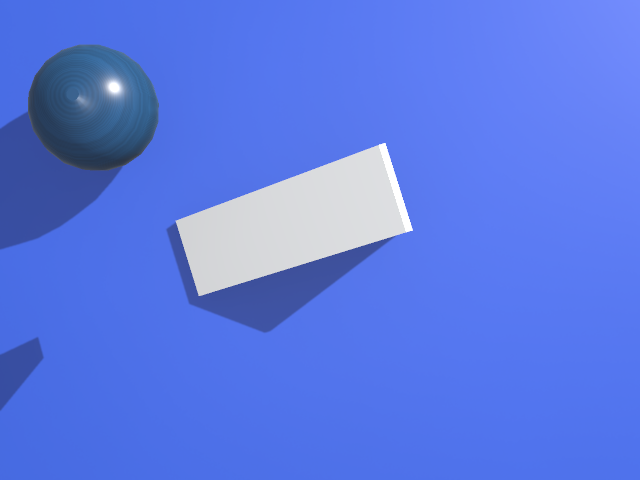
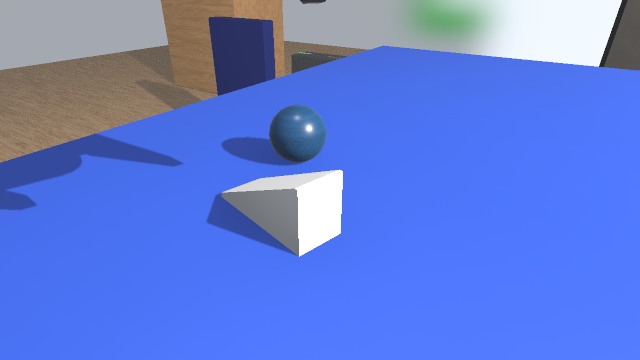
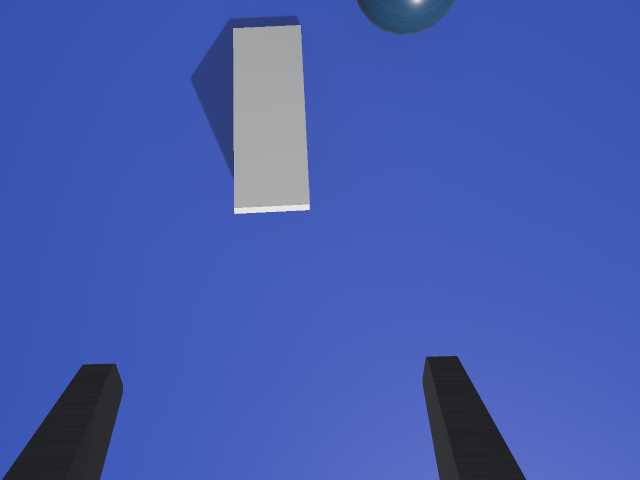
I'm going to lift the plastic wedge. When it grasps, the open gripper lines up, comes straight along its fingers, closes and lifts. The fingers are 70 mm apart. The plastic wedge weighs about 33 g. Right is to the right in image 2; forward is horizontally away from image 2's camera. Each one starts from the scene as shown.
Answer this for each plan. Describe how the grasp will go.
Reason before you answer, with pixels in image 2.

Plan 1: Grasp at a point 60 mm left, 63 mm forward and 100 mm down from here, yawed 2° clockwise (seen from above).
Open fingertips: (197, 205) and (306, 168)
Their height above the table: 9 mm
Way in: clear.
The fingers overlap it by 9 mm from their tips.
Width at the pads: 26 mm
Once gripped, the pads press on it head-on.
Weight: about 33 g
Center of mass: (287, 202)
The pads can hold that.
Answer: It's held firmly, and lifts cleanly.

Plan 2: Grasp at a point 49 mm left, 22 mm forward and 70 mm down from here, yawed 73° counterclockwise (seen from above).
Open fingertips: (243, 142) and (291, 212)
Their height above the table: 39 mm
Way in: clear.
Between the pads: nothing. They close 5 mm to the side of it.
Answer: The fingers miss it, and close on air.

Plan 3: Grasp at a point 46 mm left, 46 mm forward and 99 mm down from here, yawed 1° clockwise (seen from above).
Open fingertips: (216, 224) and (328, 180)
Their height above the table: 9 mm
Way in: clear.
The fingers overlap it by 24 mm from their tips.
Width at the pads: 27 mm
Once gripped, the pads press on it head-on.
Weight: about 33 g
Center of mass: (287, 202)
The pads can hold that.
Answer: It's held firmly, and lifts cleanly.

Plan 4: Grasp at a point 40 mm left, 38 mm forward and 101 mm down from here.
Open fingertips: (226, 238) and (338, 190)
Their height above the table: 7 mm
Way in: clear.
The fingers overlap it by 35 mm from their tips.
Width at the pads: 26 mm
Once gripped, the pads press on it head-on.
Weight: about 33 g
Center of mass: (287, 202)
The pads can hold that.
Answer: It's held firmly, and lifts cleanly.

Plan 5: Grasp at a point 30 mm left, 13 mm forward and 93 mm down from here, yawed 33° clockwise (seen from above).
Open fingertips: (224, 232) and (382, 221)
Their height above the table: 16 mm
Way in: clear.
The fingers overlap it by 9 mm from their tips.
They meet a corner or a slope.
That's too steep for friction to hold.
Answer: It slips out as the fingers close.

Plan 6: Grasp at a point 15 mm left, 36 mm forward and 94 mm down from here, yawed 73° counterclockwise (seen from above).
Open fingertips: (311, 173) and (375, 243)
Their height above the table: 14 mm
Way in: clear.
The fingers overlap it by 5 mm from their tips.
They meet a corner or a slope.
That's too steep for friction to hold.
Answer: It slips out as the fingers close.
